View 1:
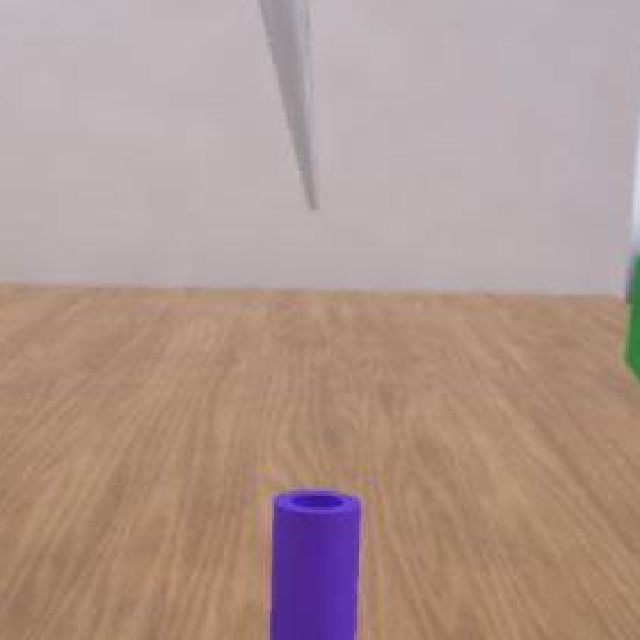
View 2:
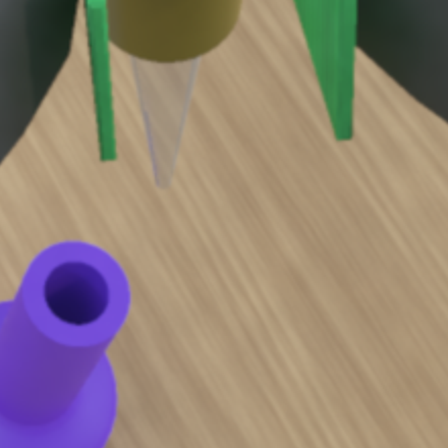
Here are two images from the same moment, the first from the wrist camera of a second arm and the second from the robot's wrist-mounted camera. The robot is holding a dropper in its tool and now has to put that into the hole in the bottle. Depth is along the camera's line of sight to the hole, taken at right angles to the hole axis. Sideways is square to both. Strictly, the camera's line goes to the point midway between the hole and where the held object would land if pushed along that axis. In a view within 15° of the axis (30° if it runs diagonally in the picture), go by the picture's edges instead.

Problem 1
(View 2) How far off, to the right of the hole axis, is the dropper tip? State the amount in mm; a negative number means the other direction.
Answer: 2.6
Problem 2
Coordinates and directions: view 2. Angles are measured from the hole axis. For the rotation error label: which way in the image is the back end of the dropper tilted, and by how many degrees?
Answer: Left, 11.8°
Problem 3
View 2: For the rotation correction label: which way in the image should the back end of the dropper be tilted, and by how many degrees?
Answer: Right, 11.8°
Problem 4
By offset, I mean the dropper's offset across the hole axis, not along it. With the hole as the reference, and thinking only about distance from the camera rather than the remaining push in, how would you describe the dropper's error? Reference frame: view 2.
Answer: Closer to the camera than the target
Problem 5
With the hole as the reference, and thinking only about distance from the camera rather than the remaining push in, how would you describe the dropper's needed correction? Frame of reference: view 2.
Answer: Further from the camera
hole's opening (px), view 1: (317, 501)
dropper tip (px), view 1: (315, 209)
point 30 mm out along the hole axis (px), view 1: (322, 323)
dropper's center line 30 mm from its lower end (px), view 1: (285, 15)
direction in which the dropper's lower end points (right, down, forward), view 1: [0.16, 0.98, 0.09]
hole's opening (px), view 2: (76, 292)
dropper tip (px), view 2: (163, 182)
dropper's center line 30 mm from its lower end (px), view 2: (165, 44)
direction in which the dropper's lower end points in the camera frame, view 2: [0.05, 0.54, 0.84]
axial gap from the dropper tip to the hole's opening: 48.5 mm
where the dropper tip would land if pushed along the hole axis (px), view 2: (80, 327)
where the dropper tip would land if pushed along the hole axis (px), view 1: (305, 507)
